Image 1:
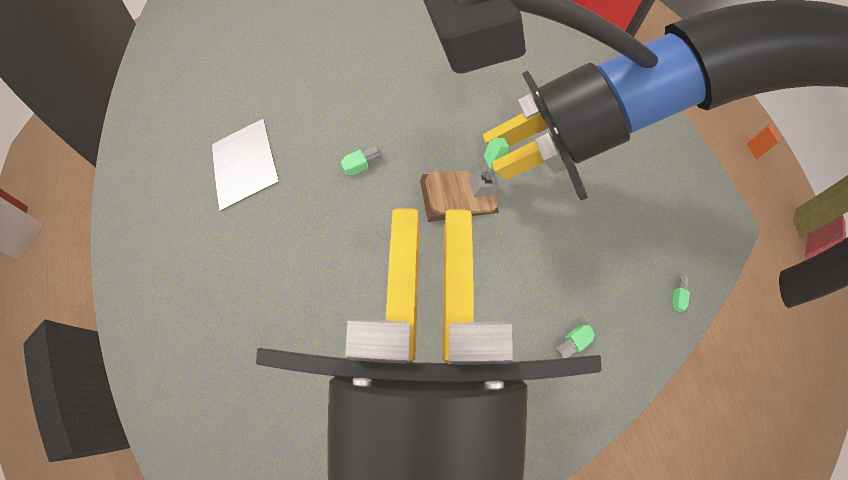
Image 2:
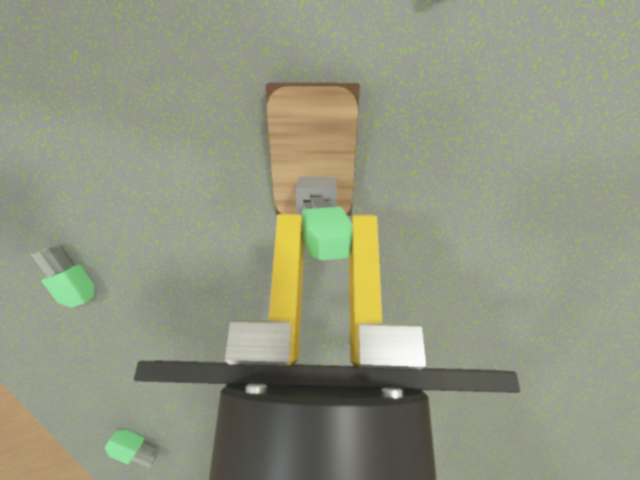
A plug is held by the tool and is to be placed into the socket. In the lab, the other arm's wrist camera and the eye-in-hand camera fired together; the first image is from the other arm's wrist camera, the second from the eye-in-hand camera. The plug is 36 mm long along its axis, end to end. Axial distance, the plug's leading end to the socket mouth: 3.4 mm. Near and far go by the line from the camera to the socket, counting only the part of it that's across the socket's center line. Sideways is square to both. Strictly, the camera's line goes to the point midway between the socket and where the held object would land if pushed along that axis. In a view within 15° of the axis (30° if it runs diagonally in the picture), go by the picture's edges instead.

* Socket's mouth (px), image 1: [487, 177]
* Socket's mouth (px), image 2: [316, 206]
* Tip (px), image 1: [488, 175]
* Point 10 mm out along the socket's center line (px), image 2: [315, 216]
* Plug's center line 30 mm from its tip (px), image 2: [330, 239]
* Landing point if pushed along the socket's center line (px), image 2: [316, 205]
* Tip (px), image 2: [316, 208]
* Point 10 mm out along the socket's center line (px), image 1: [491, 171]
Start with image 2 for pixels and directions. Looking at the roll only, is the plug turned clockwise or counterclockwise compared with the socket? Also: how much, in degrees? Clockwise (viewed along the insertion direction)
0 degrees
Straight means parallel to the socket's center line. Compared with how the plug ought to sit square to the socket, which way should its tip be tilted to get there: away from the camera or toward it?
Toward it
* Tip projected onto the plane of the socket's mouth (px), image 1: [486, 177]
